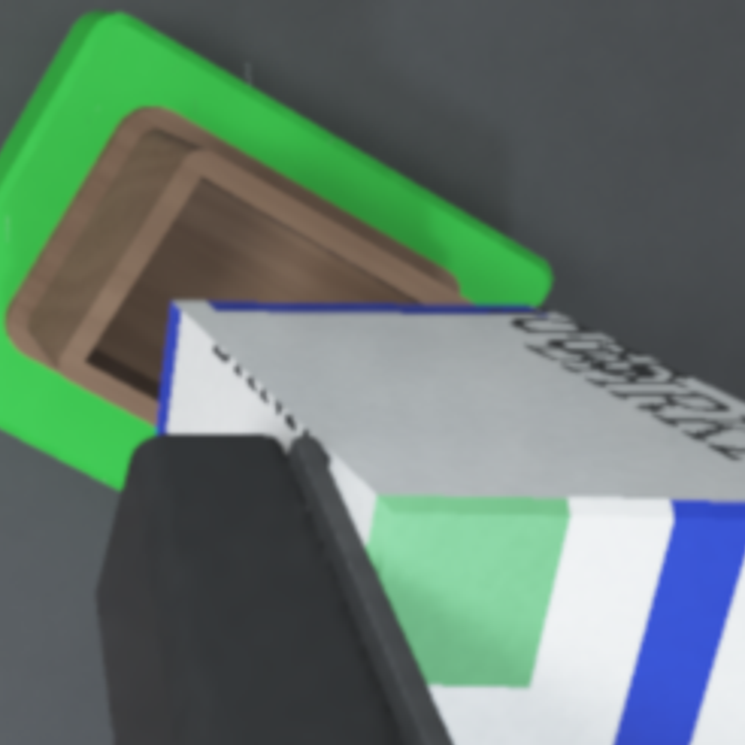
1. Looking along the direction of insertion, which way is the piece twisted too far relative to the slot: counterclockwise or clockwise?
counterclockwise
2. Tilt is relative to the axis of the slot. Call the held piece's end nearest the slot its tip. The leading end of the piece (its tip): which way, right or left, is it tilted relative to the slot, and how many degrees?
Right, 2°
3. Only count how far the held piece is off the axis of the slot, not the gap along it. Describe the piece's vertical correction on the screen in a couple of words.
Move it up
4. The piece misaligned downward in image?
Yes
